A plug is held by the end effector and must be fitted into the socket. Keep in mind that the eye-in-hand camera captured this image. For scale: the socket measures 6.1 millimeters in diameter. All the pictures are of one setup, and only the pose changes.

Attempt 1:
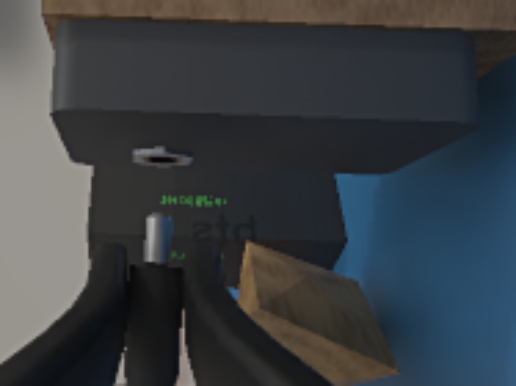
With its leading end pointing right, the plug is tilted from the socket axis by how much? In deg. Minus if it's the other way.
1

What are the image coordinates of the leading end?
(159, 215)

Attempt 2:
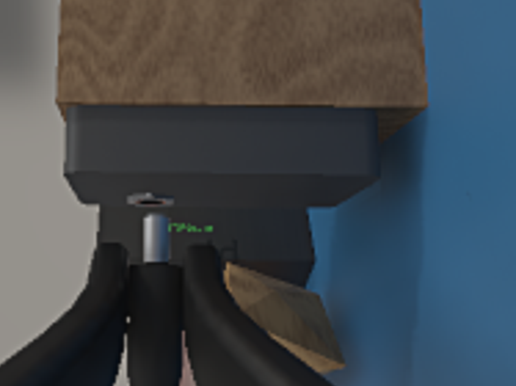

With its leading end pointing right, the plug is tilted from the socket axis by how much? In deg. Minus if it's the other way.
0

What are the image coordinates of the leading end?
(156, 215)

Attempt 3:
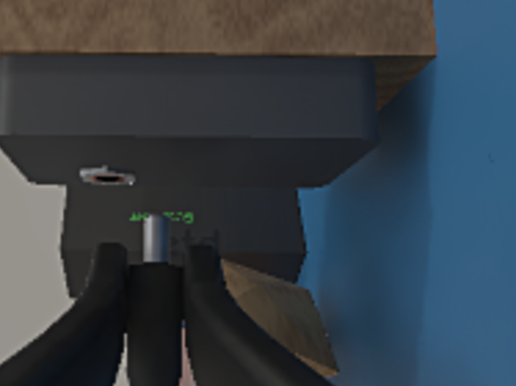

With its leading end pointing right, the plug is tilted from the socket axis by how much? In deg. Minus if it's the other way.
0

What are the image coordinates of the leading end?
(157, 215)
